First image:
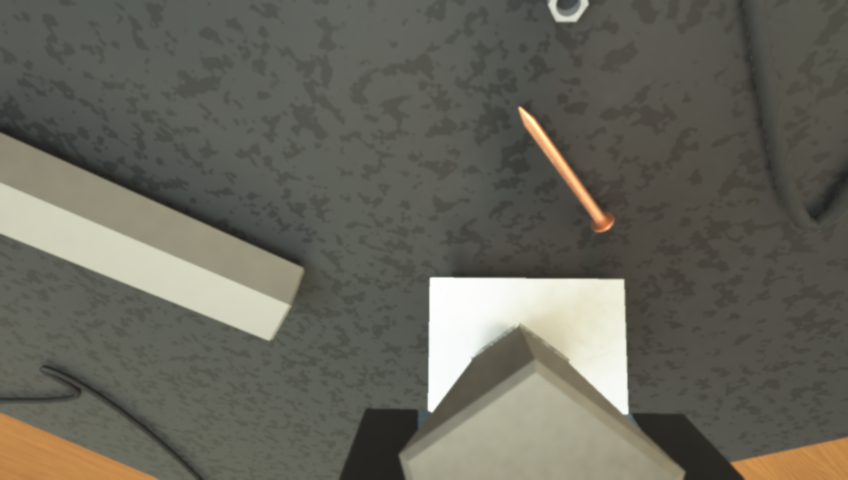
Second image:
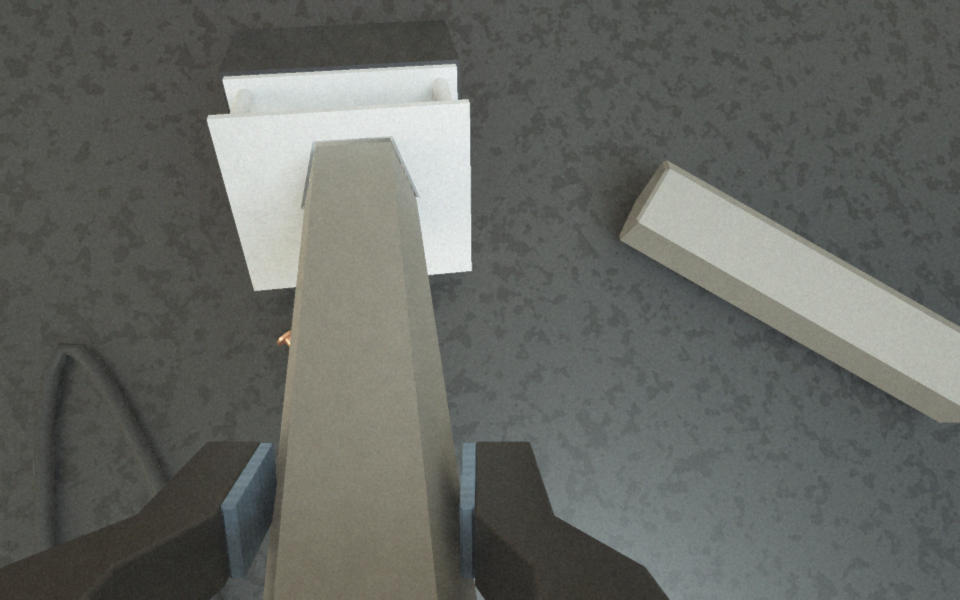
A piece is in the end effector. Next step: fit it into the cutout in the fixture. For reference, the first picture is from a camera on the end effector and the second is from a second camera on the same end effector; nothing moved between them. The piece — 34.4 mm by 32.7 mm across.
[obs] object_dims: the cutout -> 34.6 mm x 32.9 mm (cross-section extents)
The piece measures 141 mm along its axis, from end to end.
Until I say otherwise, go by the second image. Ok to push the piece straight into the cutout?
Yes. It's lined up and straight, so guide it straight in.

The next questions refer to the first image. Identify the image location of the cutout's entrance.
(519, 374)

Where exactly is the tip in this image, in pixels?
(519, 374)

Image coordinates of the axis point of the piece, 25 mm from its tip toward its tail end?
(520, 383)

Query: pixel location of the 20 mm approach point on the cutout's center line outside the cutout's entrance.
(519, 381)

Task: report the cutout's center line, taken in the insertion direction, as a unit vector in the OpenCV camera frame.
[0.16, 0.12, 0.98]

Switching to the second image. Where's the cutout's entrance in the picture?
(359, 186)

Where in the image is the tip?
(358, 187)

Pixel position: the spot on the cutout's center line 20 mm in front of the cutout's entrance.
(359, 221)

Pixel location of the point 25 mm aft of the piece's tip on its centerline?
(359, 231)

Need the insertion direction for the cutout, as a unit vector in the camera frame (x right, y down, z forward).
[-0.15, -0.62, 0.77]

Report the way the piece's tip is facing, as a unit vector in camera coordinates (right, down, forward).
[-0.15, -0.62, 0.77]

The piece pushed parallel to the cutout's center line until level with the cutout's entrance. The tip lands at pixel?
(358, 186)

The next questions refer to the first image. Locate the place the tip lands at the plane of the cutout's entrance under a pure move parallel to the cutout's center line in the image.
(519, 374)
